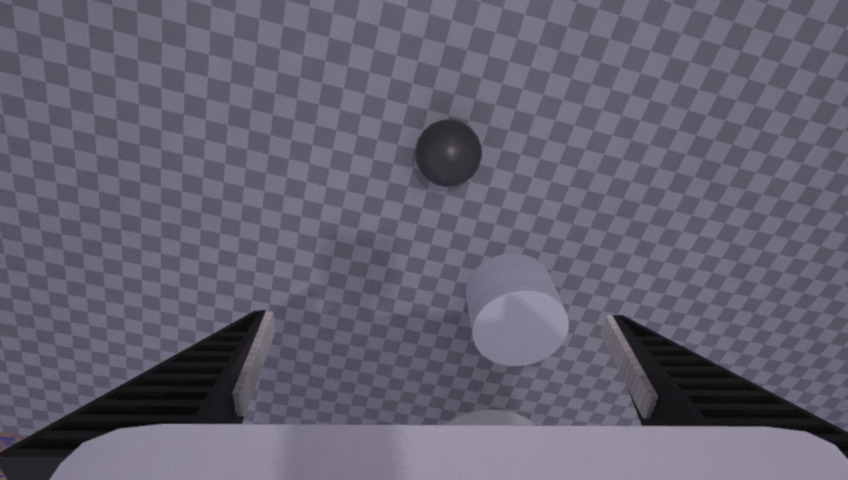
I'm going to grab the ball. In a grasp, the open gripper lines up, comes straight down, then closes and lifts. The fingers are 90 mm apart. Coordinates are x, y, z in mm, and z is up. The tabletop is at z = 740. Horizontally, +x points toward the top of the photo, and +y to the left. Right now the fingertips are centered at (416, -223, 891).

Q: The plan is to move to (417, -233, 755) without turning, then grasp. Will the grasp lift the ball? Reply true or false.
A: true

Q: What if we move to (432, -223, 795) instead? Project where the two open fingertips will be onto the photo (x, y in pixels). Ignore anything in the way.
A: (323, 148) and (534, 154)

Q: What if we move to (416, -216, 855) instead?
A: (280, 252) and (547, 256)

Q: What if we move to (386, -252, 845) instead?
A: (390, 305) and (623, 308)

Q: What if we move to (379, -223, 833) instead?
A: (321, 302) and (539, 305)

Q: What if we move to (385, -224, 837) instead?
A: (321, 297) and (547, 300)

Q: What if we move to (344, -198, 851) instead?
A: (261, 399) and (479, 401)

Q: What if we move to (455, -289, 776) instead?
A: (476, 80) and (679, 86)

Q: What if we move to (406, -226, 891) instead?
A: (291, 348) and (607, 351)
